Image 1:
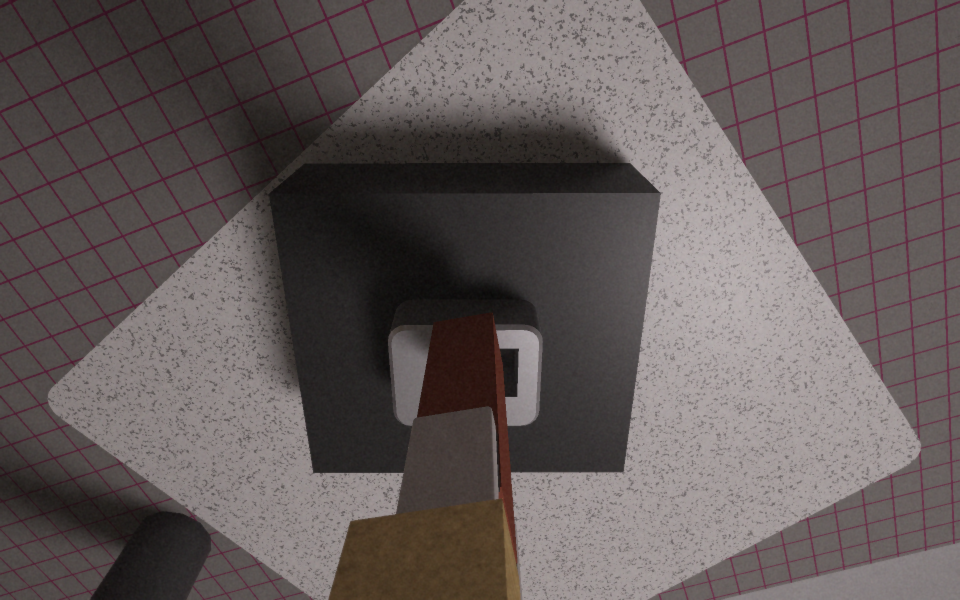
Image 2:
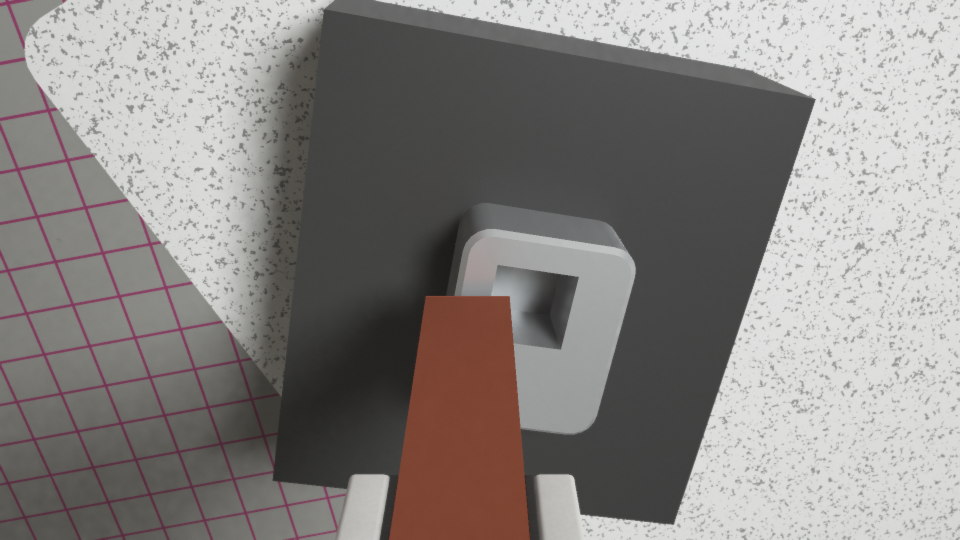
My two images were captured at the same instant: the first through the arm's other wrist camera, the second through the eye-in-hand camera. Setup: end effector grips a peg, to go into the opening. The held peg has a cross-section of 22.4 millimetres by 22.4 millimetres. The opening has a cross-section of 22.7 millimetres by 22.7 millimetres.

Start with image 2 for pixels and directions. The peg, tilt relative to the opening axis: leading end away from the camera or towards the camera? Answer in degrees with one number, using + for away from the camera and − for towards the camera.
1.2
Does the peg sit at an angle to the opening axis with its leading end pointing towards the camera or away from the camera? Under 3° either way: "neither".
neither
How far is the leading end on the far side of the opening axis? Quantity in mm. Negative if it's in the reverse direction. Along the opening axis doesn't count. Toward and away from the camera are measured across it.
1.8
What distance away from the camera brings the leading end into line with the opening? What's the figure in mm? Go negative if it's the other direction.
-1.8
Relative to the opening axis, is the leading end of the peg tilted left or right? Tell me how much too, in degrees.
Right, 3.5°
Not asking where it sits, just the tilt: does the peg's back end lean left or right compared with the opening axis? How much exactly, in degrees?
Left, 3.5°
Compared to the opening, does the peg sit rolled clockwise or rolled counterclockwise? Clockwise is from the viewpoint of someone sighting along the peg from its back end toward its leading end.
Counterclockwise
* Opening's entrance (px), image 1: [489, 373]
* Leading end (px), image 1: [468, 343]
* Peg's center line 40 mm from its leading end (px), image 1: [466, 399]
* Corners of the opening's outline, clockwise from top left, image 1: [460, 348], [518, 348], [517, 396], [461, 397]
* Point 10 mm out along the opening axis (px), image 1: [490, 387]
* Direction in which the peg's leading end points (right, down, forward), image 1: [0.00, -0.37, 0.93]
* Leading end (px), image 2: [468, 333]
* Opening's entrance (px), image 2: [530, 308]
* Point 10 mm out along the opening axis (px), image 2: [534, 324]
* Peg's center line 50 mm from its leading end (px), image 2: [464, 437]
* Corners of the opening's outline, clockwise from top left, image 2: [497, 264], [578, 276], [560, 349], [482, 339]
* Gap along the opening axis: 4.5 mm
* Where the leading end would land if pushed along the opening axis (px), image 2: [467, 326]
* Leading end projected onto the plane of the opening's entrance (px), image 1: [468, 337]
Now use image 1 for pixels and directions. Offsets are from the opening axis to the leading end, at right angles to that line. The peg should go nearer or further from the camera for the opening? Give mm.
Further, 16.2 mm.
